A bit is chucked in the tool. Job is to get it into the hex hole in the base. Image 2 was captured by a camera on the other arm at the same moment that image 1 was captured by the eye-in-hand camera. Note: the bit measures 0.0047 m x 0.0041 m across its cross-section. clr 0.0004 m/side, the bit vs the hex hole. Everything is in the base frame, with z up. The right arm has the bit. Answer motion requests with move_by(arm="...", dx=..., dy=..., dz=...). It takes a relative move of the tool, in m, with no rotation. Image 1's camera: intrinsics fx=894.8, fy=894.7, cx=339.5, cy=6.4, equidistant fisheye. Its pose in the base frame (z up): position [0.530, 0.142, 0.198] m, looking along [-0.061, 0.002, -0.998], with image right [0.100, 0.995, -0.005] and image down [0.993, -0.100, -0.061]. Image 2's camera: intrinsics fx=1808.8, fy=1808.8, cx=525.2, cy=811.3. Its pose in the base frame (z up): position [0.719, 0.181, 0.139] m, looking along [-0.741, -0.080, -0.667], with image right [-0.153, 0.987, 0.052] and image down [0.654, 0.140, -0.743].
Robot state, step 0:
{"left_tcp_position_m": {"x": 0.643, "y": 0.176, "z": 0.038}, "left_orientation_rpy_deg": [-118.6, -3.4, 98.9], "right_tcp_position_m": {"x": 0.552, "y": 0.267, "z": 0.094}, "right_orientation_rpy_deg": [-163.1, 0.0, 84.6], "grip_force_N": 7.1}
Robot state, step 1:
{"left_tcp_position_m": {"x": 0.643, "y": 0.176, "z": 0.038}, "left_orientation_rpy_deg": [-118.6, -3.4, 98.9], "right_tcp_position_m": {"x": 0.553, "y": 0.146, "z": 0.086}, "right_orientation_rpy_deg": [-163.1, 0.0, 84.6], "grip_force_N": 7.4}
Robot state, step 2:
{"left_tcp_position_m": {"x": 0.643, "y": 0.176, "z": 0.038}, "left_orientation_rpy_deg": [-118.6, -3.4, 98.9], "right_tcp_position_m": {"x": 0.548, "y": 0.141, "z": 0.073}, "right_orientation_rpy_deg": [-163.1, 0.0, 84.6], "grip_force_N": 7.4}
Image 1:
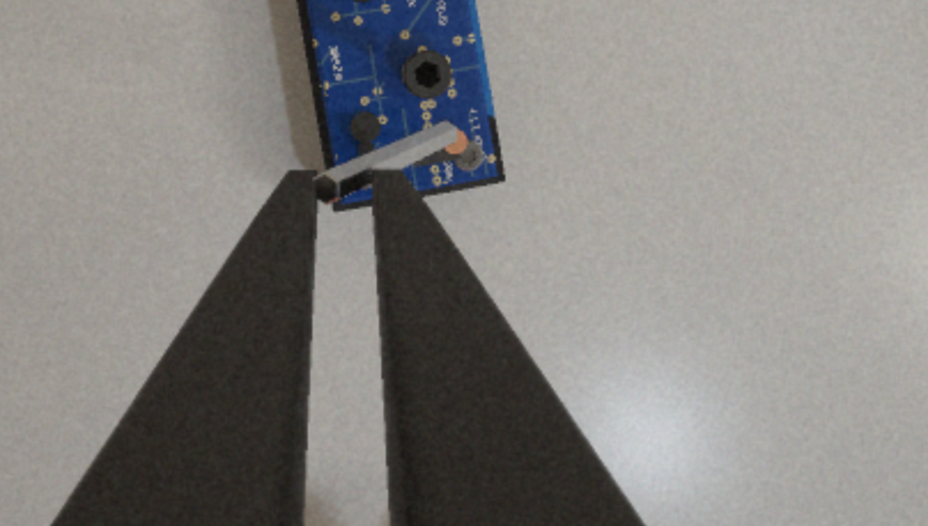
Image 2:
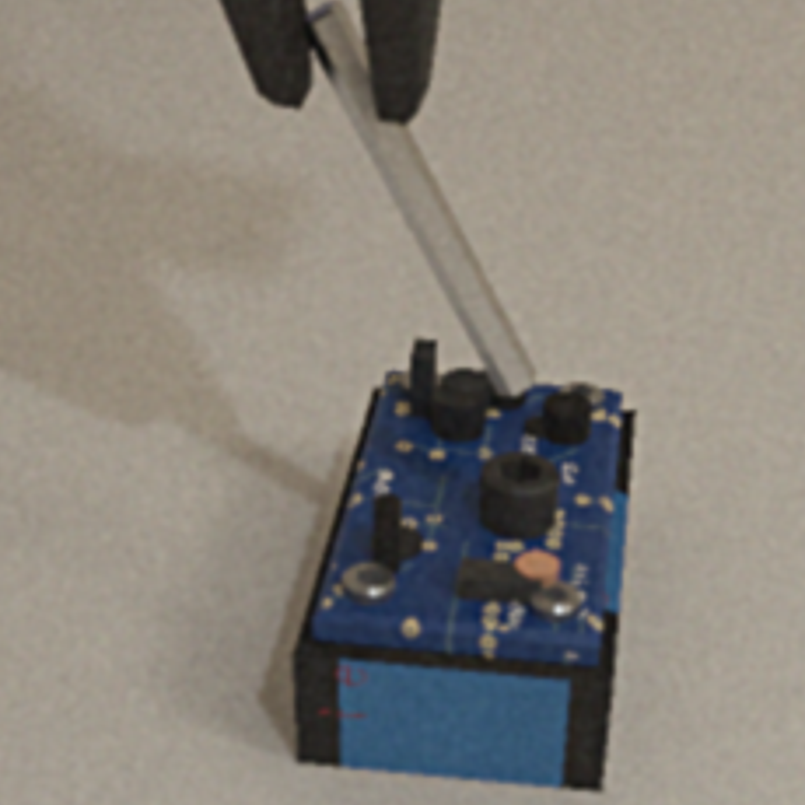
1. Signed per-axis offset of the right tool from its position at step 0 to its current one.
{"x": -0.004, "y": -0.126, "z": -0.021}
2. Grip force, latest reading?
7.4 N
